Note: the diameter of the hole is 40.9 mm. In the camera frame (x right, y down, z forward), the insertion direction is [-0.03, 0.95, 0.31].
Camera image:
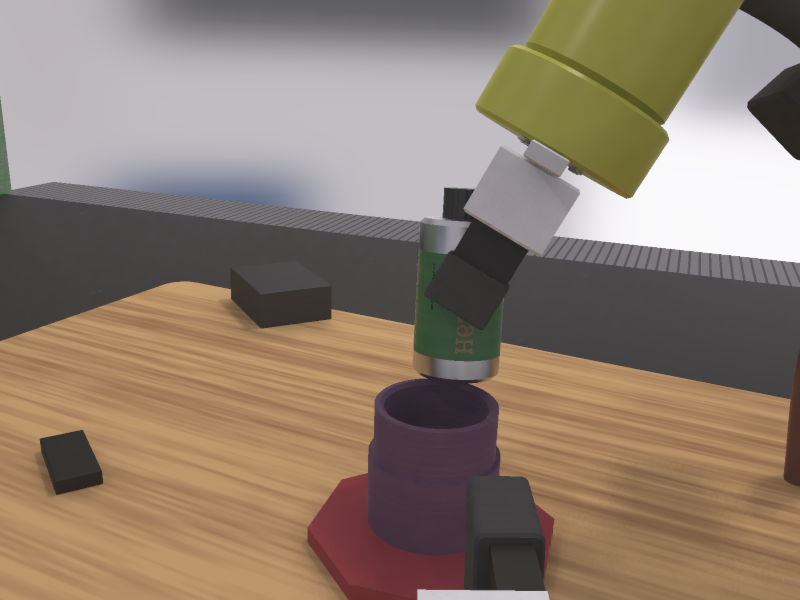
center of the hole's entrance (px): [436, 402]
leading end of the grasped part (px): [455, 372]
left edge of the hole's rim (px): [384, 399]
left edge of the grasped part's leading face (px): [417, 370]
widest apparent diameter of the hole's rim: 105 px
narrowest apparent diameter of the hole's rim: 45 px
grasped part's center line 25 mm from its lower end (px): [458, 313]
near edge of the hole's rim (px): [434, 426]
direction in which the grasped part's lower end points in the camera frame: [-0.05, 0.98, 0.17]
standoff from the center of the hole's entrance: 4 mm
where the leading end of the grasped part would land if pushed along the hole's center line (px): [454, 381]
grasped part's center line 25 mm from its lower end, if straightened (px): [458, 315]
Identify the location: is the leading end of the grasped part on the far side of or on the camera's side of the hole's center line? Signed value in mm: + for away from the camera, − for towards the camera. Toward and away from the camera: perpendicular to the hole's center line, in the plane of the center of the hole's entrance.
+21
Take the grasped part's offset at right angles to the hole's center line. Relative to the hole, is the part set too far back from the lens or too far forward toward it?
Too far back from the lens, 21 mm.
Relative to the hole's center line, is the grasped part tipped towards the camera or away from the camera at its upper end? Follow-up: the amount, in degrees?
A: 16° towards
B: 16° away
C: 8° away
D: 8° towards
C
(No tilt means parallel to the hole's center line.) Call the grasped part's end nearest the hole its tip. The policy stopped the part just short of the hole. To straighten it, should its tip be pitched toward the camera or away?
Its tip should be pitched away from the camera.
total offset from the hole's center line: 22 mm
